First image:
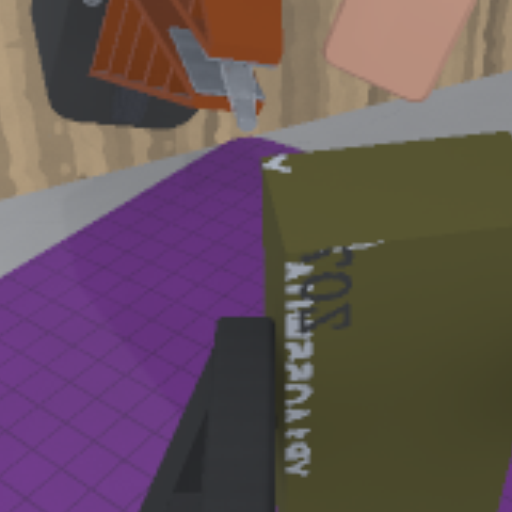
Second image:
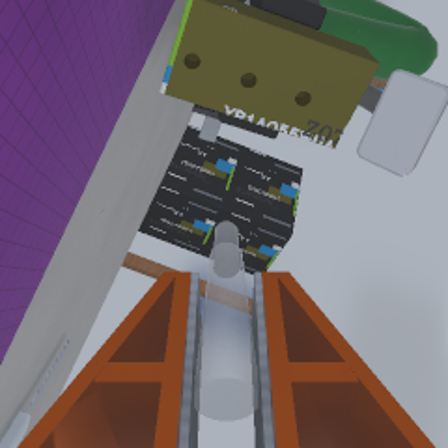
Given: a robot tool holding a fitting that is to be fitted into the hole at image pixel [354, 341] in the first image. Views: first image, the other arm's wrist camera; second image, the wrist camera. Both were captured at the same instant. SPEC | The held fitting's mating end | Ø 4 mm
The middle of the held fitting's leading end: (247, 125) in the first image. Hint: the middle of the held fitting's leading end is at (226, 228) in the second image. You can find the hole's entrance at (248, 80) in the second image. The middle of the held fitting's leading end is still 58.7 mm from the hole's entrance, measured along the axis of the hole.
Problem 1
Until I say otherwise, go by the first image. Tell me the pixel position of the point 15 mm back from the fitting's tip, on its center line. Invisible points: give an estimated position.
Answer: (239, 84)
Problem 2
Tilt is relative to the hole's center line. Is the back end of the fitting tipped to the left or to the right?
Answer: right
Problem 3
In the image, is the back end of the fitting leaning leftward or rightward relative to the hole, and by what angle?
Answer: Rightward, 1.7°
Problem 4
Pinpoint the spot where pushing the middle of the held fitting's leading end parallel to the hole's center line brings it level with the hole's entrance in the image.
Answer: (307, 368)
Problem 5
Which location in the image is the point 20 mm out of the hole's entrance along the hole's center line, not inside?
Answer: (323, 241)
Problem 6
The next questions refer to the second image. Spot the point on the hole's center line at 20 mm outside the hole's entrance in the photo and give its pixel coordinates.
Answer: (251, 110)
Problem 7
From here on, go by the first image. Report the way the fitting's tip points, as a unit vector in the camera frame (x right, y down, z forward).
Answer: [0.15, 0.56, -0.82]
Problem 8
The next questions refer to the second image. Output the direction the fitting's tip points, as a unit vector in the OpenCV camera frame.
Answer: [0.00, -0.45, 0.90]
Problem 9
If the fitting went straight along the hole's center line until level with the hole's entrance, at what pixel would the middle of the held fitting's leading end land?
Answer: (227, 95)
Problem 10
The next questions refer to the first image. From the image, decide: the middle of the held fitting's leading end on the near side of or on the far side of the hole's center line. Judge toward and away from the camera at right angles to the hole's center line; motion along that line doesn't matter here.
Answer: Far side
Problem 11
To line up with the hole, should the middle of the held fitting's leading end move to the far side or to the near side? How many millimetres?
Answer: Near side, 2.6 mm
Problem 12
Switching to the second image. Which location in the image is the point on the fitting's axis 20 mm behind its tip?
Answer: (226, 324)
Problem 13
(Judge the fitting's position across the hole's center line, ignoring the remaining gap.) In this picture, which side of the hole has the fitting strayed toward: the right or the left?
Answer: It has strayed toward the left.
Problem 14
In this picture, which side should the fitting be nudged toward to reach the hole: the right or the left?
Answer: It should be nudged toward the right.
